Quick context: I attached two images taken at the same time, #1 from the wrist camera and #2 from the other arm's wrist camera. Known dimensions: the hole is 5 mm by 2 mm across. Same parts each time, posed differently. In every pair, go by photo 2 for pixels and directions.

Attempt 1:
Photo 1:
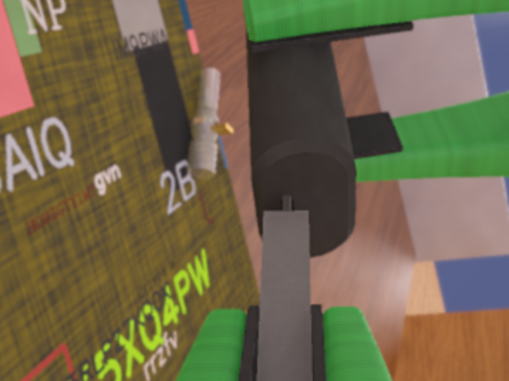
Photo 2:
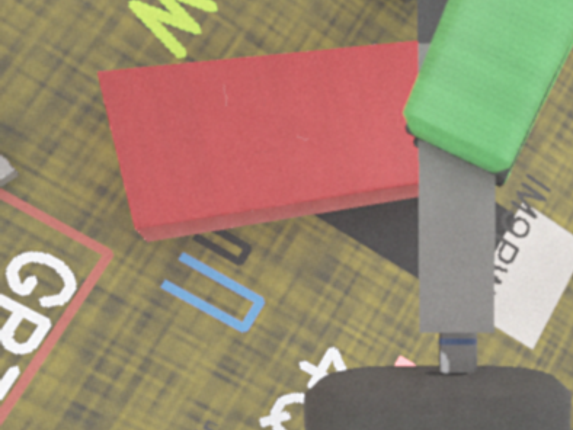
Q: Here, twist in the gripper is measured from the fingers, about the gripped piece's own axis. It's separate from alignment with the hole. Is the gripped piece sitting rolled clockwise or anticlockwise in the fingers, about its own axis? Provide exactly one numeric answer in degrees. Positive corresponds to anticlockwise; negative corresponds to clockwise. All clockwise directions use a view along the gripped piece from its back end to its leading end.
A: 0
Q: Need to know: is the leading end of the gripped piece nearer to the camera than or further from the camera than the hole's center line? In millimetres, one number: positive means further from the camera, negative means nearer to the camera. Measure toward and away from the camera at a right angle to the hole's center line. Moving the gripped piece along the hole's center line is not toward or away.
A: 0.0
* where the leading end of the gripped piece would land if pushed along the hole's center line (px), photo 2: (457, 373)

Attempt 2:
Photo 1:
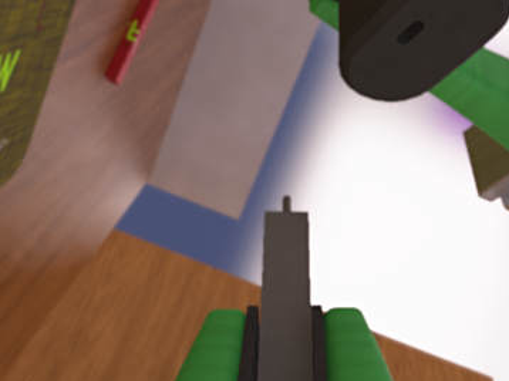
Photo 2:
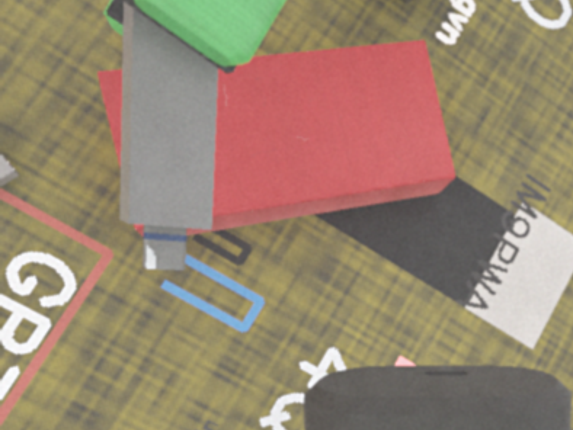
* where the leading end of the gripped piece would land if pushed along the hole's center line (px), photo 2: (172, 373)

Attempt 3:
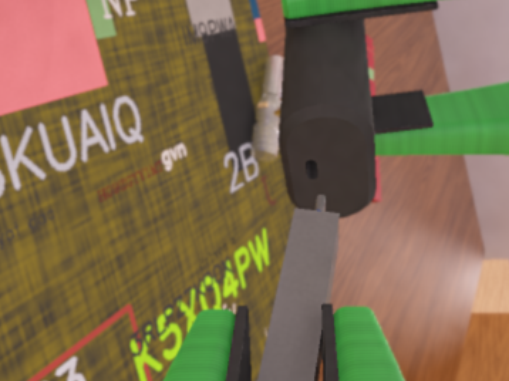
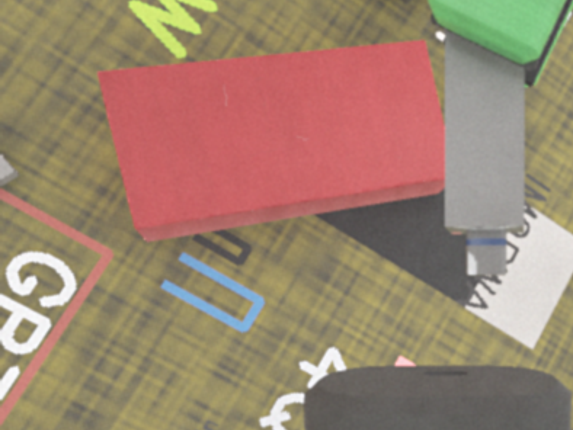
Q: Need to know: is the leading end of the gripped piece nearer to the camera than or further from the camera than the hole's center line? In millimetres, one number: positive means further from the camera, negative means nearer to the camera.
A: -2.0
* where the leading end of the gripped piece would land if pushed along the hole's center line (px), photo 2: (485, 377)

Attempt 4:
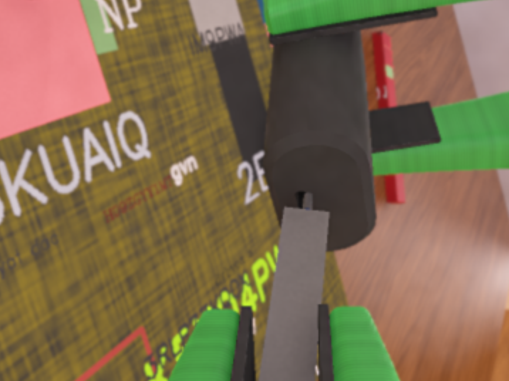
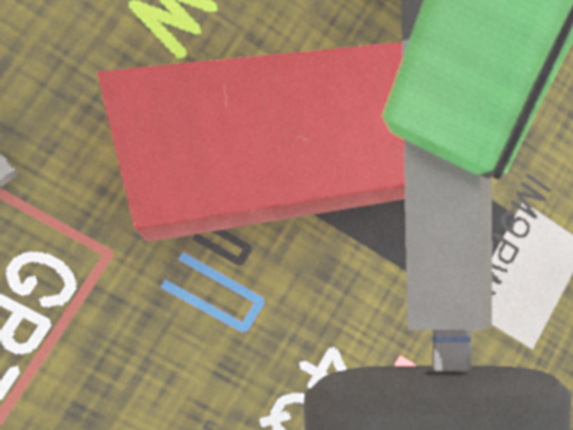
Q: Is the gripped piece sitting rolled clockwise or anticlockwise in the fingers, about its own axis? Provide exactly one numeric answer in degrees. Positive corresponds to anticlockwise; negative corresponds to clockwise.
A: -4
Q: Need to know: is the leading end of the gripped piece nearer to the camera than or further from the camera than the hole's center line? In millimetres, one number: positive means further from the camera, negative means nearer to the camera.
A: -1.0
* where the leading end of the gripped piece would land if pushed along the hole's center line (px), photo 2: (452, 375)

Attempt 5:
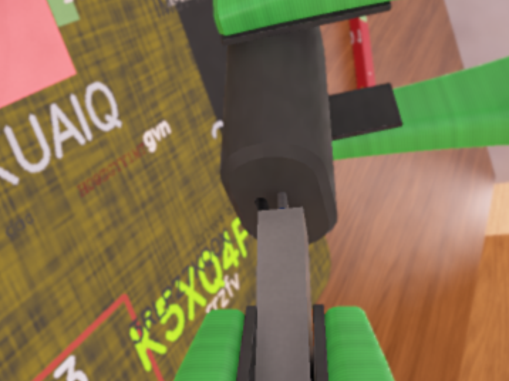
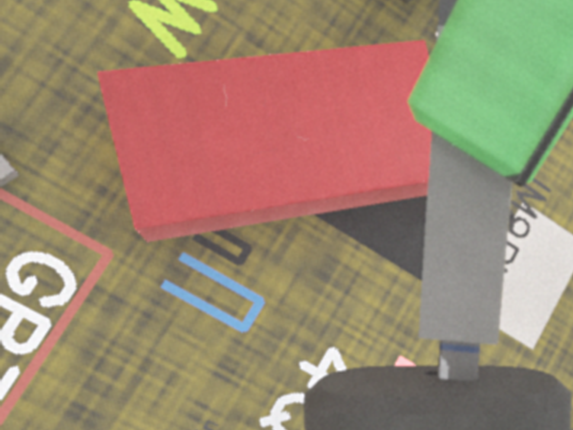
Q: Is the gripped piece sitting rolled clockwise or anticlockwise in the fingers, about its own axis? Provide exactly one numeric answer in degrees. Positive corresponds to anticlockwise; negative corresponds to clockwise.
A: 5
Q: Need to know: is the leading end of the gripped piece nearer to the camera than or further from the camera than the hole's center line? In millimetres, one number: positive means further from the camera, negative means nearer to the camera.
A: -3.6
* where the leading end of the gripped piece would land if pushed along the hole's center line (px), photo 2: (457, 381)
